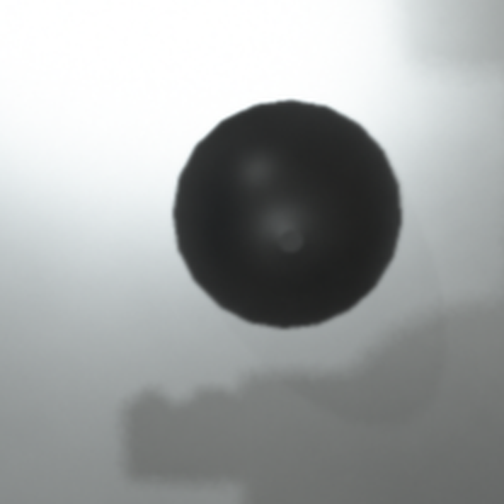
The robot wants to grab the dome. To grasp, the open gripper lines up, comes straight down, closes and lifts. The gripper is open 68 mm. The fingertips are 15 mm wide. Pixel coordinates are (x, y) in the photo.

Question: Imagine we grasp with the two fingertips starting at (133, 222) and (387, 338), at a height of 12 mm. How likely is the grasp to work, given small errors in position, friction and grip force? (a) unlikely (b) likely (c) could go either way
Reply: c
